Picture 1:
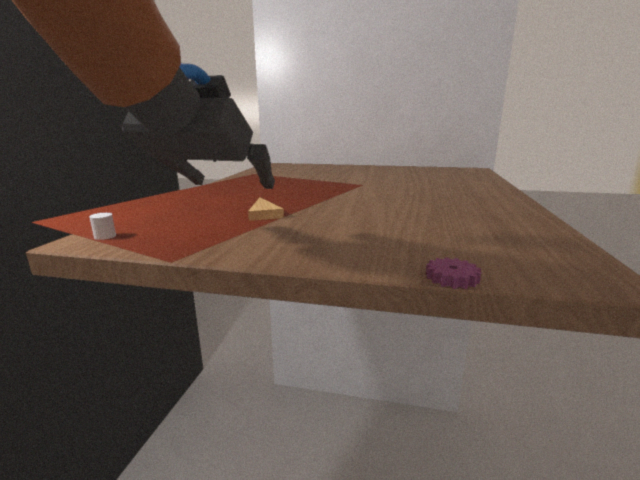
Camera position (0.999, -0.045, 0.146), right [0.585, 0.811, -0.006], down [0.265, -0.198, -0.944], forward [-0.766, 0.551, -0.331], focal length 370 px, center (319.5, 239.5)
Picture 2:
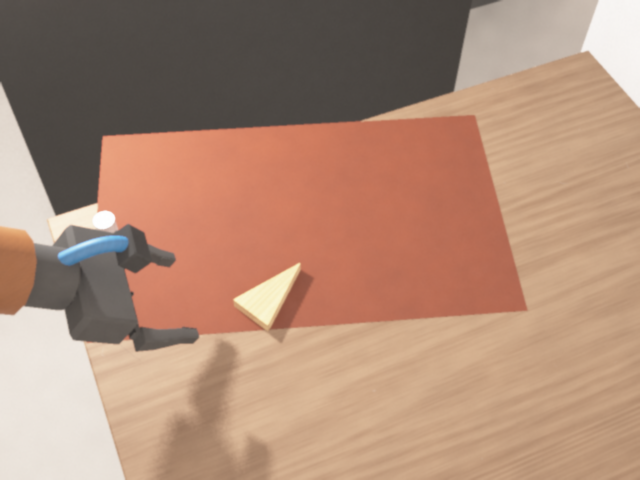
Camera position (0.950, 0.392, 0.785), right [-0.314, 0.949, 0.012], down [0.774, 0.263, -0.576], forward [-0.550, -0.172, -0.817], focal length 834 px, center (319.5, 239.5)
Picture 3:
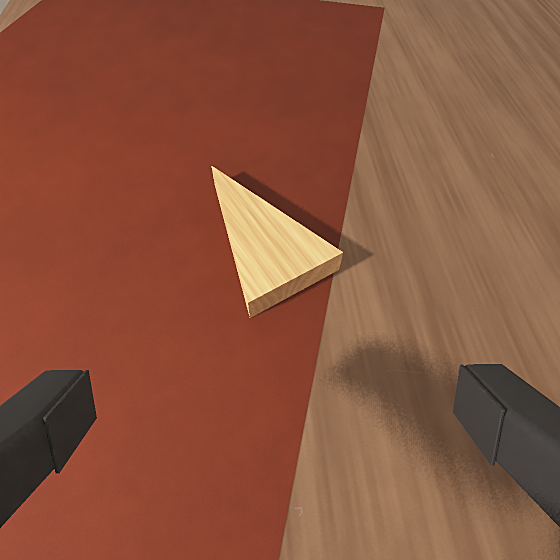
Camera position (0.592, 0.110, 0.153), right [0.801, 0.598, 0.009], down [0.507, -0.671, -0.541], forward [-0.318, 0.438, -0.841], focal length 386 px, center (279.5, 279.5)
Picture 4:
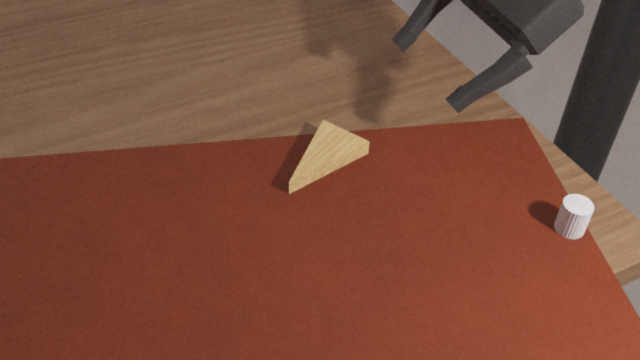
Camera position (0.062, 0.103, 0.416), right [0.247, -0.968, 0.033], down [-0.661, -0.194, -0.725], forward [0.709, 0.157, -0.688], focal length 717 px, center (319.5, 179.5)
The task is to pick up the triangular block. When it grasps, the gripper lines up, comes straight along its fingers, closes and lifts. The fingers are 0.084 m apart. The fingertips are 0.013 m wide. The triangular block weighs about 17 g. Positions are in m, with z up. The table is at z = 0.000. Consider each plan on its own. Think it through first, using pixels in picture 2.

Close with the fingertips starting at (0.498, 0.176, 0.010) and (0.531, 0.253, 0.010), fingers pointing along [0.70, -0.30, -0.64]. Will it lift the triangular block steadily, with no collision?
Open fingertips: (255, 276) and (312, 320)
Their height above the table: 0.010 m
Way in: clear.
The fingers overlap it by 0.014 m from their tips.
Width at the pads: 0.027 m
Once gripped, the pads press on it about 20° from head-on.
Weight: about 17 g
Center of mass: (267, 298)
The pads can hold that.
Answer: Yes.

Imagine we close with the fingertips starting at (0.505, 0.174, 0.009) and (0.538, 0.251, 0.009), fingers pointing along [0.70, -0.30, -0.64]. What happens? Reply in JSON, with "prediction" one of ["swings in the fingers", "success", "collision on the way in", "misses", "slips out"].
Open fingertips: (250, 281) and (307, 326)
Their height above the table: 0.009 m
Way in: clear.
The fingers overlap it by 0.015 m from their tips.
Width at the pads: 0.033 m
Once gripped, the pads press on it about 20° from head-on.
Weight: about 17 g
Center of mass: (267, 298)
The pads can hold that.
Answer: {"prediction": "success"}

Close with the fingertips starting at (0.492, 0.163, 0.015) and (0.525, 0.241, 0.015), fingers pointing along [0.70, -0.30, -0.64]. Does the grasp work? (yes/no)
Open fingertips: (245, 266) and (302, 310)
Their height above the table: 0.015 m
Way in: clear.
The fingers overlap it by 0.006 m from their tips.
Width at the pads: 0.025 m
Once gripped, the pads press on it about 20° from head-on.
Weight: about 17 g
Center of mass: (267, 298)
The pads can hold that.
Answer: yes

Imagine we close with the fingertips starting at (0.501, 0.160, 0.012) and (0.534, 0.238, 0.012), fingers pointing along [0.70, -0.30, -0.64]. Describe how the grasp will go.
Open fingertips: (240, 273) and (296, 317)
Their height above the table: 0.012 m
Way in: clear.
The fingers overlap it by 0.011 m from their tips.
Width at the pads: 0.032 m
Once gripped, the pads press on it about 20° from head-on.
Weight: about 17 g
Center of mass: (267, 298)
The pads can hold that.
Answer: It's held firmly, and lifts cleanly.
